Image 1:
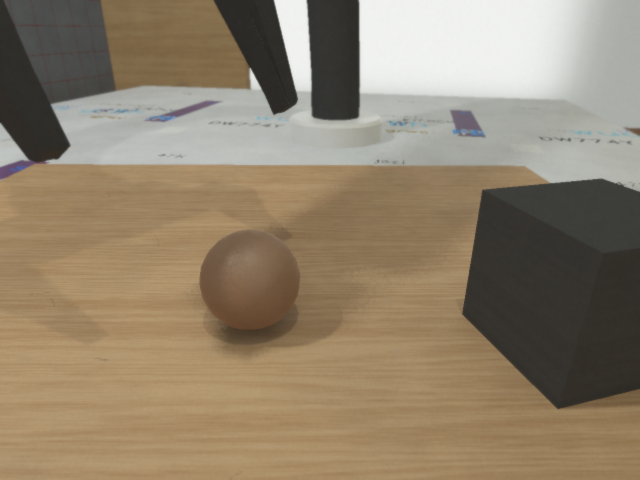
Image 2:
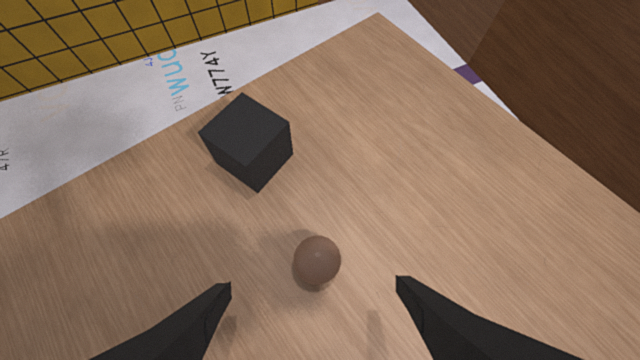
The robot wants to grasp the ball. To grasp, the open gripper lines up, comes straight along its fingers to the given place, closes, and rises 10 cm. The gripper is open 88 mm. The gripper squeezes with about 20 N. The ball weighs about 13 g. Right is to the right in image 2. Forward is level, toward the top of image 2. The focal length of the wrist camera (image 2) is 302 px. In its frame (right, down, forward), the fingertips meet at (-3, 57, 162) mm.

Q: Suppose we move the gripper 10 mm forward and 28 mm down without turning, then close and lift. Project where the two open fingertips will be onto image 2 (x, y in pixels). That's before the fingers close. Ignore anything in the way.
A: (245, 277) and (383, 271)

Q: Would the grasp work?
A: No.
